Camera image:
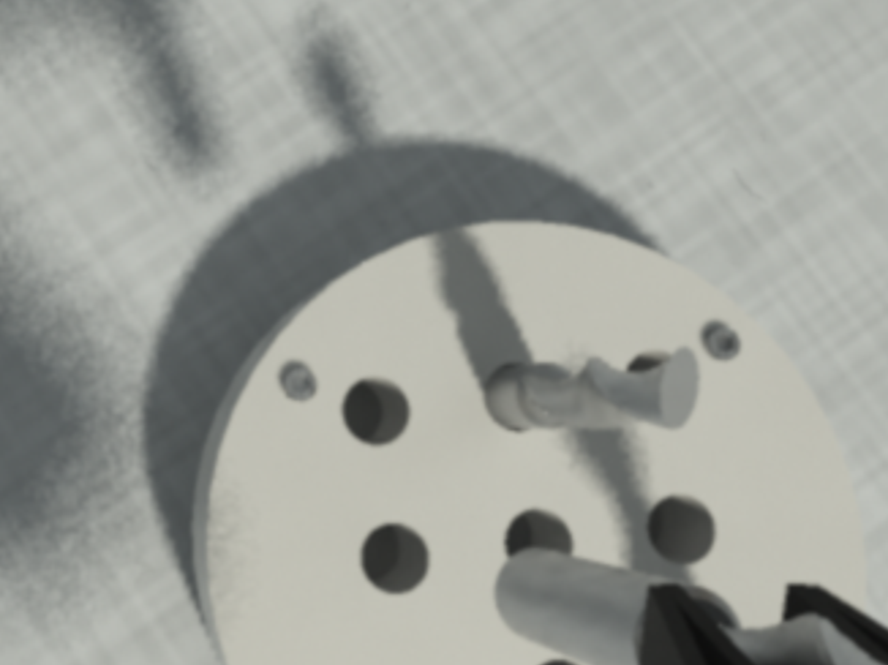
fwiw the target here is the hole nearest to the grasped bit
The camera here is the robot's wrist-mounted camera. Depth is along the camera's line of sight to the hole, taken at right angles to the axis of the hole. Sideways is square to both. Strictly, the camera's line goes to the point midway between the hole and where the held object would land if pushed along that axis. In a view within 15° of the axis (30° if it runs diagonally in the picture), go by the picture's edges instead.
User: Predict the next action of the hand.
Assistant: Swing the grasped bit's rear end 3° toward the camera, pivoting on its leading end. Move the grasped bit 2.7 mm down in the image. Then slide it straight in.

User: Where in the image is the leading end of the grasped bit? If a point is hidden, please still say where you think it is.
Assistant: [534, 593]

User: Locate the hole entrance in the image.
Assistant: [394, 558]

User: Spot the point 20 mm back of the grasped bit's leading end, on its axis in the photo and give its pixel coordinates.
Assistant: [615, 620]

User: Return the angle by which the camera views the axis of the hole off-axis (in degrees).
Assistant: 15°

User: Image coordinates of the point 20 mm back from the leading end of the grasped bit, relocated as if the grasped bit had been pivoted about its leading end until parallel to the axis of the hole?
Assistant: [604, 619]

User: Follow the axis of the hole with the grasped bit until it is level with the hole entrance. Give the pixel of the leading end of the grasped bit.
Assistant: [398, 542]
